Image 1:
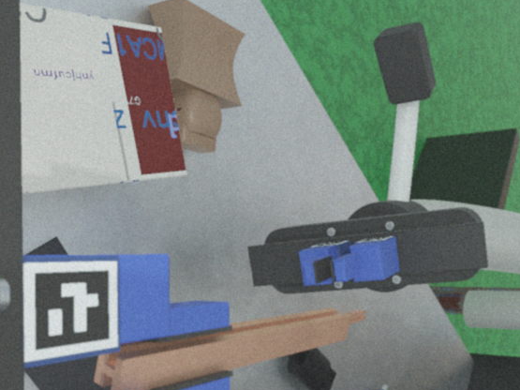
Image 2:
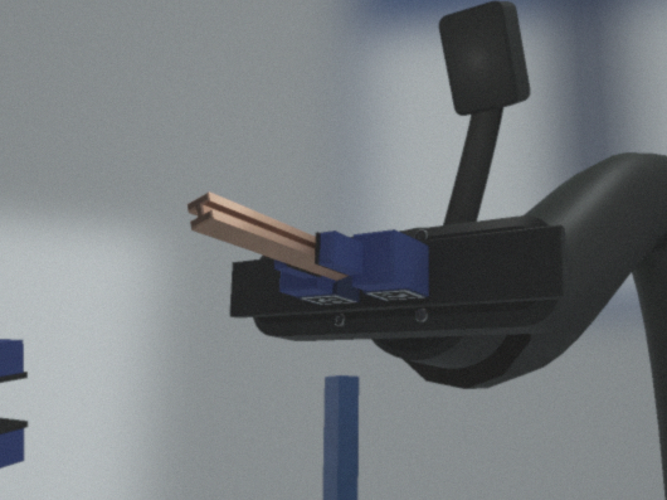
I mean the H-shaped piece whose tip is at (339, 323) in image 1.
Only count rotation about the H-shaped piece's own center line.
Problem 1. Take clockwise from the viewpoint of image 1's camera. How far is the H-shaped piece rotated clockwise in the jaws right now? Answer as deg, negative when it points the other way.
17
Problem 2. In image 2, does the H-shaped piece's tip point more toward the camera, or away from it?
Toward
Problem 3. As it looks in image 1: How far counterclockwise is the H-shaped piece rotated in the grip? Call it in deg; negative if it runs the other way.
-17
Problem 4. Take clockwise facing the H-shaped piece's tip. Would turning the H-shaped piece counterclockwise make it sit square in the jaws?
No
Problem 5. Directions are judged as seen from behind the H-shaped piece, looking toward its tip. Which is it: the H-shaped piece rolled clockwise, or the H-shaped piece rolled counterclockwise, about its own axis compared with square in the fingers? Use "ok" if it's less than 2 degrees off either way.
Clockwise
